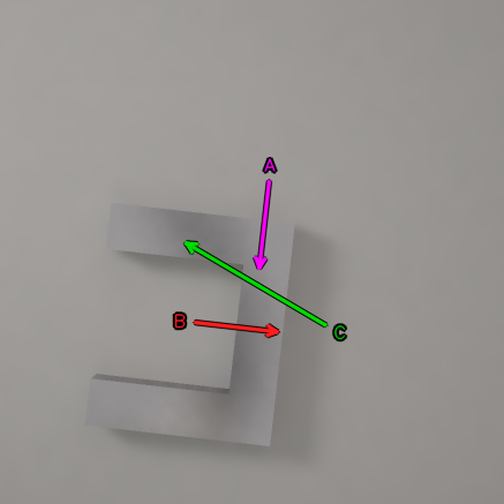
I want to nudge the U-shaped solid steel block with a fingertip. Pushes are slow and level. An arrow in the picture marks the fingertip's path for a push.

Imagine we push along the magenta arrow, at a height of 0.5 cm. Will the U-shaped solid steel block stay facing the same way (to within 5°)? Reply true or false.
false
